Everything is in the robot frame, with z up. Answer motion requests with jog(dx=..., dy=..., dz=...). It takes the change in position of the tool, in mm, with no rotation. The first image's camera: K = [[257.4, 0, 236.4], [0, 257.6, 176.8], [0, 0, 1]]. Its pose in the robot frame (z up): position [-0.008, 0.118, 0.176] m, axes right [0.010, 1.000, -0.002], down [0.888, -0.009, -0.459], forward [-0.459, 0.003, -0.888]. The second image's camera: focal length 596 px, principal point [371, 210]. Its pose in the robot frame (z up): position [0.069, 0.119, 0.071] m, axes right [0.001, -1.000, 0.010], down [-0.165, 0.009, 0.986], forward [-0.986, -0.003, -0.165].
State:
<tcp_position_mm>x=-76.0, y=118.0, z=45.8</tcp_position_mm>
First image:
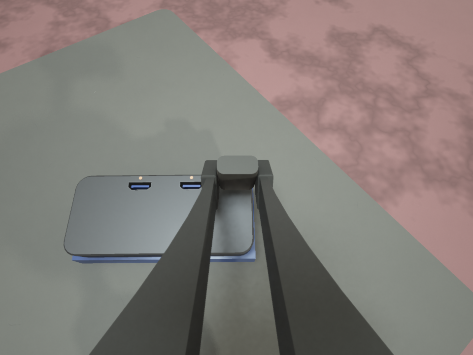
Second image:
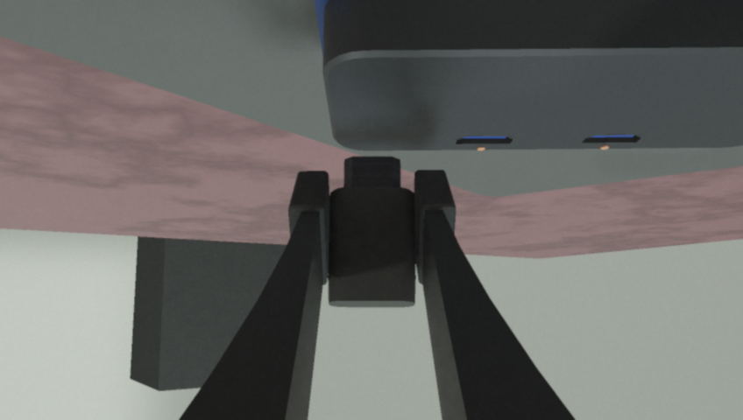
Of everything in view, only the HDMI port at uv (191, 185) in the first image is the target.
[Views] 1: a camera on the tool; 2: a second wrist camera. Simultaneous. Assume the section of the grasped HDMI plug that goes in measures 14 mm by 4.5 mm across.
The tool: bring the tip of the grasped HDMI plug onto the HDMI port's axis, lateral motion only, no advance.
jog(dx=-3.1, dy=-28.9, dz=0.3)
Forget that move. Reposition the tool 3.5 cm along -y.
jog(dx=0.0, dy=-35.0, dz=0.0)
